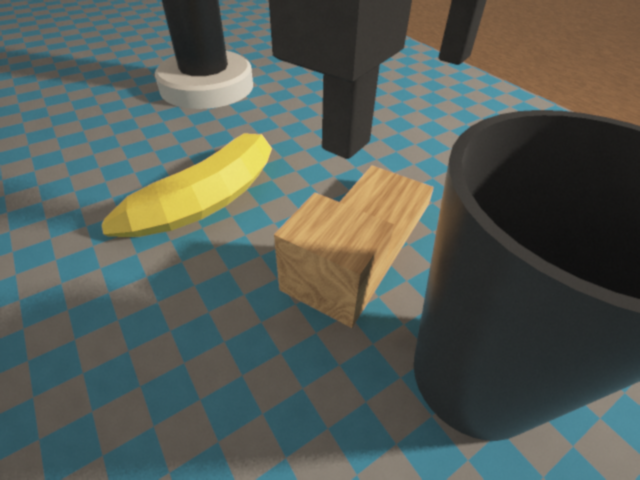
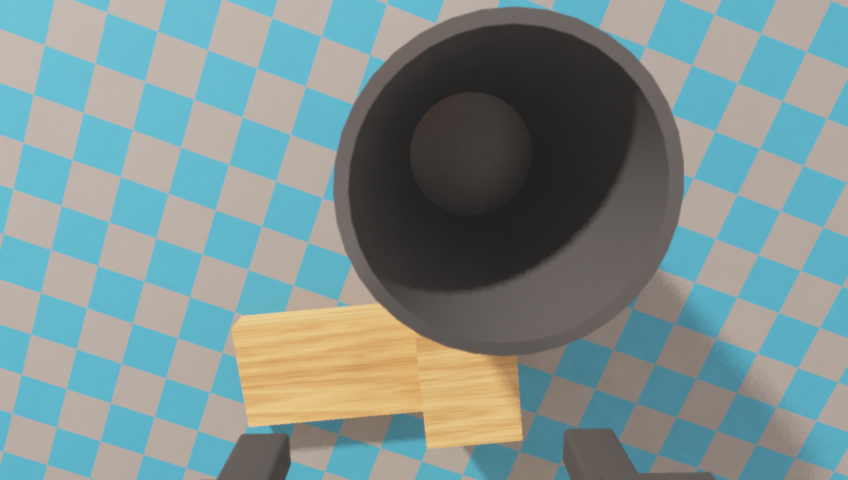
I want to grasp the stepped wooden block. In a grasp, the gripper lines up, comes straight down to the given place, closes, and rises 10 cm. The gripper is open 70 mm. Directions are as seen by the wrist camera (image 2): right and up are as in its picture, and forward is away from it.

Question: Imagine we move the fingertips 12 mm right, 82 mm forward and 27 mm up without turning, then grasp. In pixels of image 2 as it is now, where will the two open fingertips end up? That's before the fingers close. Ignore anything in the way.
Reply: (366, 308) and (543, 305)

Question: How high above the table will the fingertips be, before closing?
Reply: 23 mm

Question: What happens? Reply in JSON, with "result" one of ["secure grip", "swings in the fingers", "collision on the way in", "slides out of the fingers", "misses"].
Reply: {"result": "slides out of the fingers"}

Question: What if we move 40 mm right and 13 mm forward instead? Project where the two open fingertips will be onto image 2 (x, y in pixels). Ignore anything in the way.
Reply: (446, 432) and (695, 428)

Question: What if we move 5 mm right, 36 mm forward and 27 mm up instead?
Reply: (332, 324) and (552, 320)

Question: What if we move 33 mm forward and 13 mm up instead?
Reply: (314, 371) and (537, 367)

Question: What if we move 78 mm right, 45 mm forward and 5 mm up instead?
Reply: (555, 387) and (765, 384)

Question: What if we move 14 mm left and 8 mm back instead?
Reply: (228, 459) and (514, 455)

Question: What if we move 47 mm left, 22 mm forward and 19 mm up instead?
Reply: (147, 356) and (384, 353)

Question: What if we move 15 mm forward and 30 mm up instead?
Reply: (302, 322) and (549, 319)
